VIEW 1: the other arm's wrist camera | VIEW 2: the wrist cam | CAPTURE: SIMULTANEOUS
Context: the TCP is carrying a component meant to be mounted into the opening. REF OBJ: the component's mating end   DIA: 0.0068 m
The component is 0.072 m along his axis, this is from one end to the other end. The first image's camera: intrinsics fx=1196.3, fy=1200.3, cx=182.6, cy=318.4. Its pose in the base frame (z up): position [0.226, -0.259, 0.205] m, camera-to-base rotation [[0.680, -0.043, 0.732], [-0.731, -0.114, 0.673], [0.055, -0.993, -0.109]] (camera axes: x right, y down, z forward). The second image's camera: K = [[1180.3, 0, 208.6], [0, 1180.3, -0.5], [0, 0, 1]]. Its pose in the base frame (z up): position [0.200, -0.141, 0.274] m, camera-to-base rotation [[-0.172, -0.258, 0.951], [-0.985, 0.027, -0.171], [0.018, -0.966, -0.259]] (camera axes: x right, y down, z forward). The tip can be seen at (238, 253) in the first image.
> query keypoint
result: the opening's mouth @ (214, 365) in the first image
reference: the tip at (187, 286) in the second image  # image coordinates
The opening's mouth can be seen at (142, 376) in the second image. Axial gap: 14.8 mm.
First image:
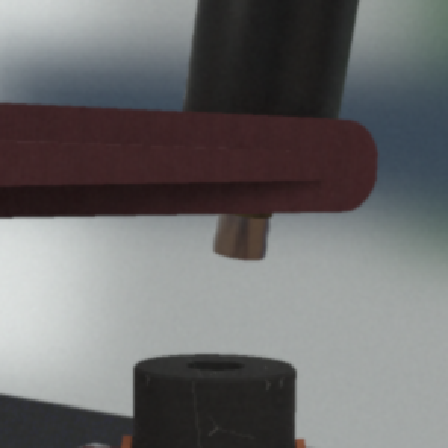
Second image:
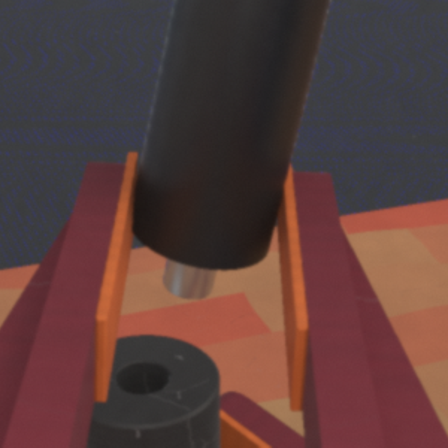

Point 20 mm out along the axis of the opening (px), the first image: (217, 210)
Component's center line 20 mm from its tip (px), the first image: (263, 90)
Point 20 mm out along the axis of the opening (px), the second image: (139, 245)
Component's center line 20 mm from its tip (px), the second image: (218, 148)
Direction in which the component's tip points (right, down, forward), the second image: [-0.20, 0.94, 0.29]
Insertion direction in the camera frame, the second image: [0.00, 0.96, 0.30]
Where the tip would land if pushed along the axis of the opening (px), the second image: (188, 383)
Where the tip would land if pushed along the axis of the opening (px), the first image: (236, 372)
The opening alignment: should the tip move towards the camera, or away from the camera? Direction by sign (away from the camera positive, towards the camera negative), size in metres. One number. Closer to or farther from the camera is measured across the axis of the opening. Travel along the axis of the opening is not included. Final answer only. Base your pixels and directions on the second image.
0.0017
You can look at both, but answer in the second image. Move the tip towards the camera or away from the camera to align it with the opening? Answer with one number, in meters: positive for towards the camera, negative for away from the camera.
-0.0017
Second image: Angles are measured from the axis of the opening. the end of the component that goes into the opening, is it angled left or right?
left
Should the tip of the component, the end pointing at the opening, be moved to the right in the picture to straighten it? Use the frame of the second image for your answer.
Yes
